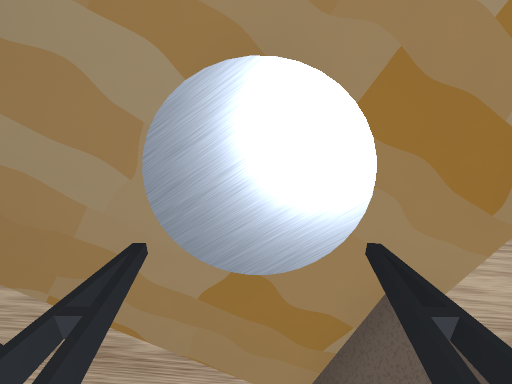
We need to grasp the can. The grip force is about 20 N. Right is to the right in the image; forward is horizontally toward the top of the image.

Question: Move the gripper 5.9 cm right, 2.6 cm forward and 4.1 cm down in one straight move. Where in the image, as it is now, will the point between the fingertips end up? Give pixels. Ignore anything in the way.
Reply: (400, 137)

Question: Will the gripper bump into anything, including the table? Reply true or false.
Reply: true

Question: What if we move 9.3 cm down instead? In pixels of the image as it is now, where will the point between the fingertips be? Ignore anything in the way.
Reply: (256, 159)

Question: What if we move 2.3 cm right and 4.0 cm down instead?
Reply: (308, 195)

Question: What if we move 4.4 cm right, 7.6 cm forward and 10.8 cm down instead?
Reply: (335, 20)

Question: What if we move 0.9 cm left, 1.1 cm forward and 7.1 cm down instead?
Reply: (238, 151)
